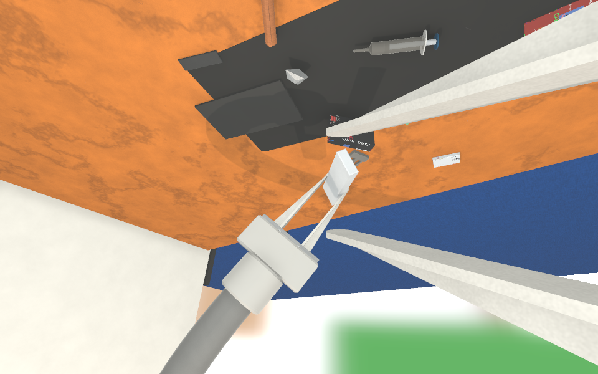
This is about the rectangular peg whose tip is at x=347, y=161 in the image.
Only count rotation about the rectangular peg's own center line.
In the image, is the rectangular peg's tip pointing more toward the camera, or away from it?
toward
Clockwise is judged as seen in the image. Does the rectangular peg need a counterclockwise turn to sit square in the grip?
yes
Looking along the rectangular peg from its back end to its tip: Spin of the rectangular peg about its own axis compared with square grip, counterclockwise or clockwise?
counterclockwise
